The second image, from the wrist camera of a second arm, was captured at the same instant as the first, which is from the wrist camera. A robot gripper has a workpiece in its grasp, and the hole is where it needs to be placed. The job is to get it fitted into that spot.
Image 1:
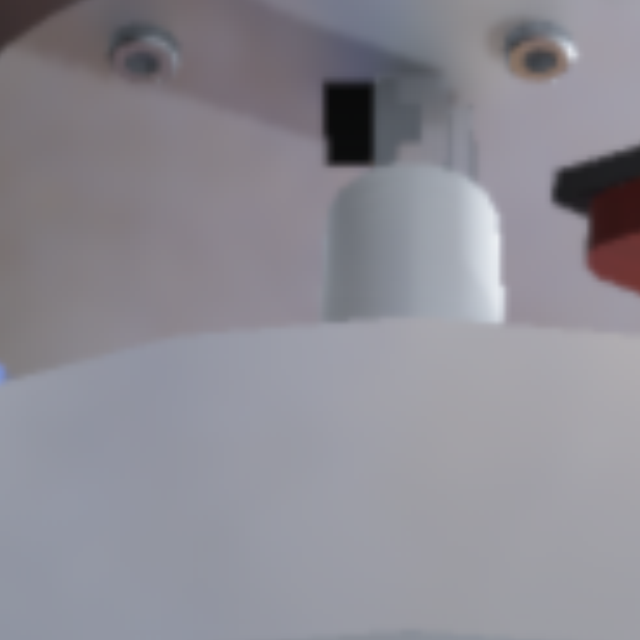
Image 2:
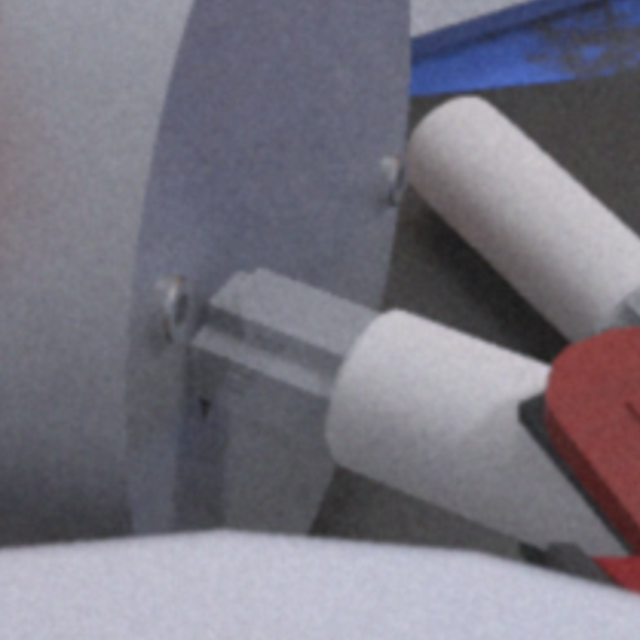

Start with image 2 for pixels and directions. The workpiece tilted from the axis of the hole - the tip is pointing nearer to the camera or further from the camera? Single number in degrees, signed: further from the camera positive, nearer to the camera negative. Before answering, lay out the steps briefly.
If it were straight, the workpiece would be seen about 72° from end-on
It's seen about 63° from end-on
Its back end leans 72 - 63 = 9° nearer to the camera, so its tip points further from the camera
Answer: 9
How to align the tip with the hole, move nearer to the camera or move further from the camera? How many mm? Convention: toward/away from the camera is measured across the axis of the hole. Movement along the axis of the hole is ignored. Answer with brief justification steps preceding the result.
Image 2: tip at (226, 330), hole at (220, 353)
Image 1: tip at (411, 127), hole at (360, 123)
Let g be the gap along the axis, d the offset away from image 2's camera, and s the offset downward in image 2
s ≈ -2.2 mm
In image 2 it looks 0.1 mm out along the axis: 0.95 g + 0.31 d = 0.1
In image 1 it looks 4.6 mm across the axis (right is positive): -0.72 d - 0.69 s = 4.6
Solving: g = 1.5 mm, d = -4.3 mm
Answer: Further, 4.3 mm
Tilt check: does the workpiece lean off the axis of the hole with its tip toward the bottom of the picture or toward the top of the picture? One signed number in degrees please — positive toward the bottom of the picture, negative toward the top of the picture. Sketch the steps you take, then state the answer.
Tip at (226, 330)
30 mm back along its center line: (515, 445)
If it were straight, that would be at (546, 387)
The difference has a component of 61.9 px toward the bottom of the picture
At about 11.45 px/mm, that's 61.9 / 11.45 = 5.4 mm
Its back end leans asin(5.4 / 30) = 10° that way, so its tip points toward the top of the picture
Answer: -10
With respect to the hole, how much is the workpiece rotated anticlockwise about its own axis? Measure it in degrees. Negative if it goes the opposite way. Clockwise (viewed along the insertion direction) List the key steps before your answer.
Across its tip, its midline runs from (190, 368) to (261, 293)
Matched to the hole, that would run from (191, 369) to (260, 291)
So it's rolled about 2° clockwise
Answer: -2
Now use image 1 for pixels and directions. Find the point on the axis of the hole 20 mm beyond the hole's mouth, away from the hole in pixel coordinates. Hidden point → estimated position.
(359, 298)
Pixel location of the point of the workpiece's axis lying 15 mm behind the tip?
(411, 227)
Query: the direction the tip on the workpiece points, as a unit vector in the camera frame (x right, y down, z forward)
[0.00, -0.61, 0.80]
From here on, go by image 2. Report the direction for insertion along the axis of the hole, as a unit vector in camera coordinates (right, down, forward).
[-0.94, -0.18, 0.30]
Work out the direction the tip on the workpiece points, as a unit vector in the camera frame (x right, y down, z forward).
[-0.83, -0.35, 0.44]
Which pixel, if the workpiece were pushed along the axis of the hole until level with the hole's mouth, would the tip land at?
(211, 327)
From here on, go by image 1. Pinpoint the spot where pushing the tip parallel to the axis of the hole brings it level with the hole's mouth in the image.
(411, 114)
